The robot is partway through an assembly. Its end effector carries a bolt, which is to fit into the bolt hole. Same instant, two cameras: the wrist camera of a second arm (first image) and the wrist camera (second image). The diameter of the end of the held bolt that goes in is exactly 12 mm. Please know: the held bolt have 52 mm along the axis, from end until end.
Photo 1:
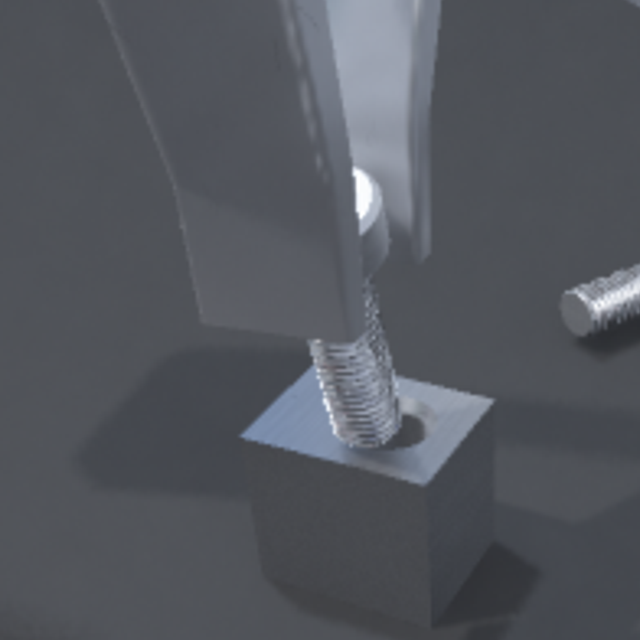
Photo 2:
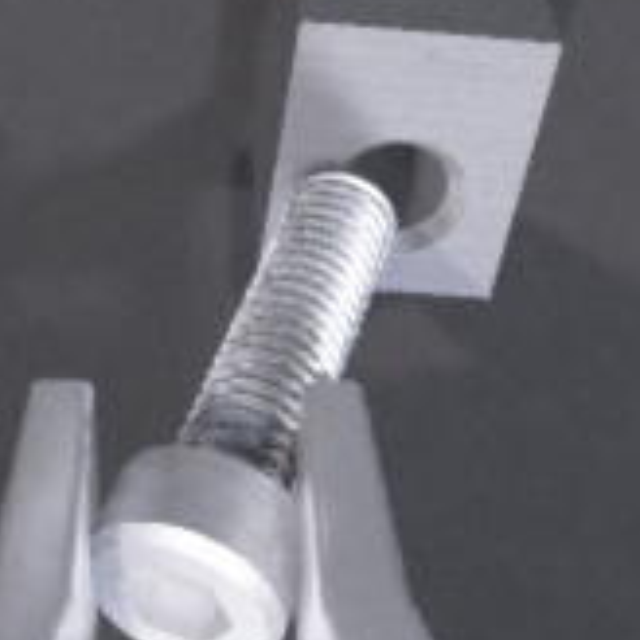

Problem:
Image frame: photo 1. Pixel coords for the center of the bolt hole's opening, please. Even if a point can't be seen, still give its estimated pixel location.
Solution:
[389, 422]
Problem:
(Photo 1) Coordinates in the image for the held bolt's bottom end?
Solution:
[367, 420]
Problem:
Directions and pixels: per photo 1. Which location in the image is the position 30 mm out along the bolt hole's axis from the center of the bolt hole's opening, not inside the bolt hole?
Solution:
[380, 270]
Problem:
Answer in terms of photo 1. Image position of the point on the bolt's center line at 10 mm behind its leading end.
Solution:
[358, 385]
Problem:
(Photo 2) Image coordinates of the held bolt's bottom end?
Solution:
[344, 212]
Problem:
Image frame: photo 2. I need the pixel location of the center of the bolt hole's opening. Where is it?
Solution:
[394, 198]
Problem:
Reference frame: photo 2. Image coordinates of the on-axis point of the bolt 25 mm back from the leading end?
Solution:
[274, 375]
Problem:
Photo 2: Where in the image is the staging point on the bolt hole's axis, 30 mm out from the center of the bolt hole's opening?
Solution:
[425, 395]
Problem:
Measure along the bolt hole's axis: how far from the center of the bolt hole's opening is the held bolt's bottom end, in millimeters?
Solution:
4.1 mm
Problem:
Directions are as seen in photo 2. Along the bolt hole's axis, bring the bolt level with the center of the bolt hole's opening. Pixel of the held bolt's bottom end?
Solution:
[342, 189]
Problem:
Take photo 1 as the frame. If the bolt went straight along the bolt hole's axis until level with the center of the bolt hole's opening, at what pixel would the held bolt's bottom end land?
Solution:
[369, 439]
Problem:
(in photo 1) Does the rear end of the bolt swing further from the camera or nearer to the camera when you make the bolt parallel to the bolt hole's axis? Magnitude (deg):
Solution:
19 deg further
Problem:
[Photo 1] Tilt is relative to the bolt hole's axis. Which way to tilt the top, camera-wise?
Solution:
Away from the camera.
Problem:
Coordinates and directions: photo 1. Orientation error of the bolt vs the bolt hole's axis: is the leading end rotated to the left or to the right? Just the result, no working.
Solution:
Right
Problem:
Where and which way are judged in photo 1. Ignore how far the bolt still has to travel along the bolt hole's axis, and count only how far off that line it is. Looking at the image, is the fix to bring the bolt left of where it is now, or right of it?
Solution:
The fix is to bring it right.
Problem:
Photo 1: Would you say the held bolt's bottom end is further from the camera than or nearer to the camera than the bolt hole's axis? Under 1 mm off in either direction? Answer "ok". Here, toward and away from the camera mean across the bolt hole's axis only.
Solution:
Nearer
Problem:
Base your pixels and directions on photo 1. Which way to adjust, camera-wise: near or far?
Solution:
Far.
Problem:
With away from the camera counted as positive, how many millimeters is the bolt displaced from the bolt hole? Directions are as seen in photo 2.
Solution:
-2.4 mm
